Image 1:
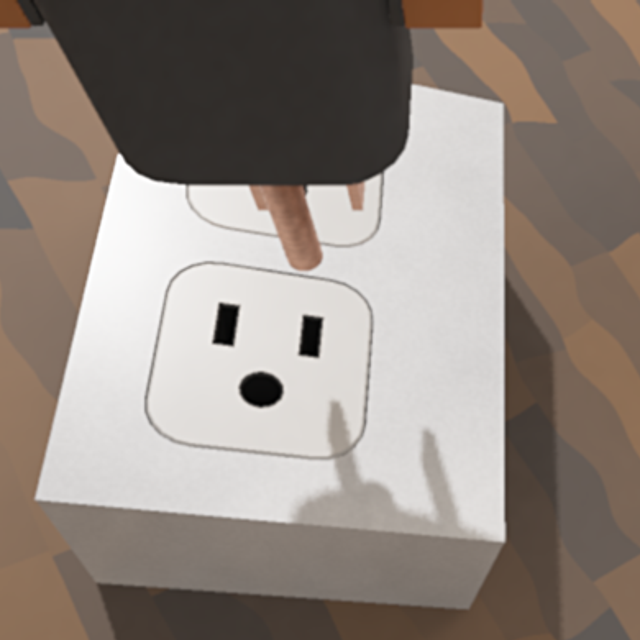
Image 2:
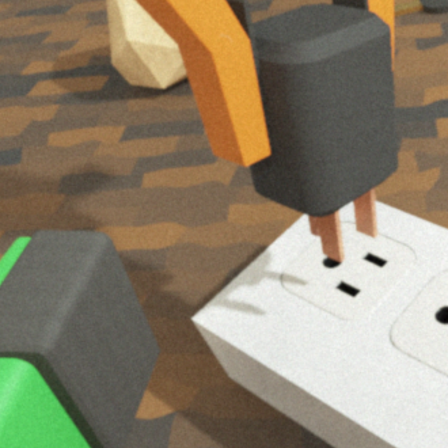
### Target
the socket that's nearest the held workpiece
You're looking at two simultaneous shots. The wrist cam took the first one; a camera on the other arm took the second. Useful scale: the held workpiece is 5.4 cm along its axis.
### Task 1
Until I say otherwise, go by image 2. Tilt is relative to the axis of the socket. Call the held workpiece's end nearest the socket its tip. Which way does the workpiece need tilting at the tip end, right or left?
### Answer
Right

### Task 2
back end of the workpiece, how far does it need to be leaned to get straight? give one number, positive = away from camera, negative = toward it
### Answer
-10°

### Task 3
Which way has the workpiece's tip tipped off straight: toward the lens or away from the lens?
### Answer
Toward the lens, by 10°.

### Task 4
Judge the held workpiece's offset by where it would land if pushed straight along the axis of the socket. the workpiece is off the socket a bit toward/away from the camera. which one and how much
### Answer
toward, 9.4 mm

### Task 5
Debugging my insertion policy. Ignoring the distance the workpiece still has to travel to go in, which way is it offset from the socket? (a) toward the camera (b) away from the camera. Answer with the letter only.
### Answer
a
